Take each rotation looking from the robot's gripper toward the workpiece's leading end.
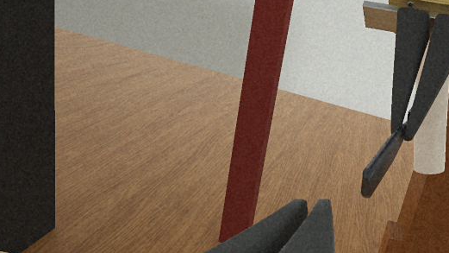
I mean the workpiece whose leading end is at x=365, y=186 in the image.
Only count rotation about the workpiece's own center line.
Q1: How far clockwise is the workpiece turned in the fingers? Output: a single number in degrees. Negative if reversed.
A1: 0
